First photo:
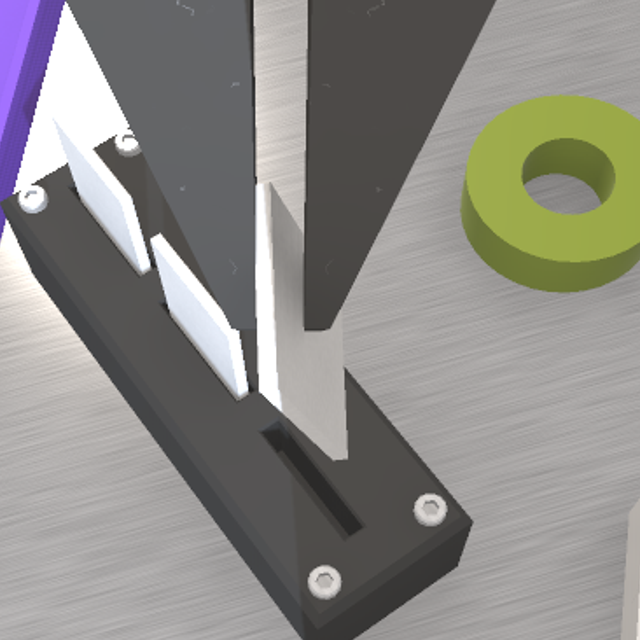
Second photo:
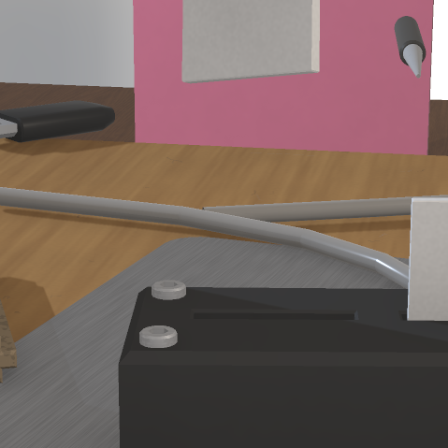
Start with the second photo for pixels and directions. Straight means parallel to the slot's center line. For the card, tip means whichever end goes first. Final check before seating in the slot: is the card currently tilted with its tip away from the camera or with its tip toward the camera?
It is tilted with its tip 18° toward the camera.
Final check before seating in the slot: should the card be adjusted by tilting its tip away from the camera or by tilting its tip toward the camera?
It should be adjusted by tilting its tip 18° away from the camera.
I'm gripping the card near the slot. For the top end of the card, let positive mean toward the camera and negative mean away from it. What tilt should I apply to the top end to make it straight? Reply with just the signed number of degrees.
18
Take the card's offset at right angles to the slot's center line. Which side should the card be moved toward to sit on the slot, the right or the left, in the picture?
right
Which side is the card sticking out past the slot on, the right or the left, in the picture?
left
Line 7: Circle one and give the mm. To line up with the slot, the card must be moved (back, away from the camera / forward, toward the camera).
Back, away from the camera, 2.5 mm
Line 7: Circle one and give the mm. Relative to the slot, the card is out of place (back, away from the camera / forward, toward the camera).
Forward, toward the camera, 2.5 mm
